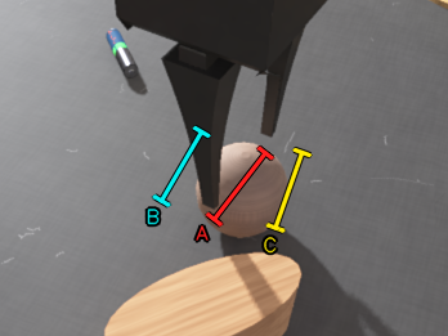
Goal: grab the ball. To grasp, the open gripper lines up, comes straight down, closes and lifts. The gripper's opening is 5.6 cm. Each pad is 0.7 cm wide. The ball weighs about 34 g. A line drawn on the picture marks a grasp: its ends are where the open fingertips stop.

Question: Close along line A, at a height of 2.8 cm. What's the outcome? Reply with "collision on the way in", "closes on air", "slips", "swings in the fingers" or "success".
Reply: success
